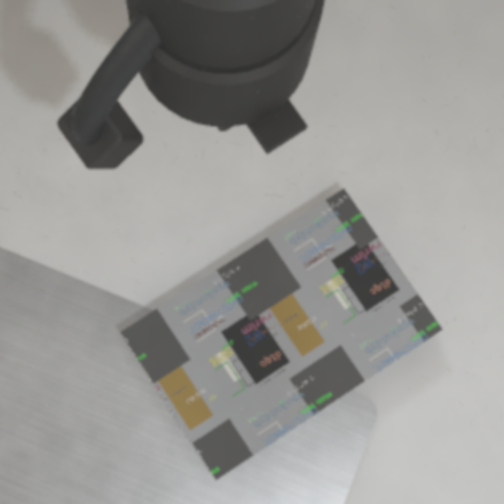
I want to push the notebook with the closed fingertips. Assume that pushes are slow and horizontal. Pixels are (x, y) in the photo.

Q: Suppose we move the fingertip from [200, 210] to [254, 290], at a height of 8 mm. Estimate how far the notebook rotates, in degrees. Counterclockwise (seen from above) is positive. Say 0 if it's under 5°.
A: 0
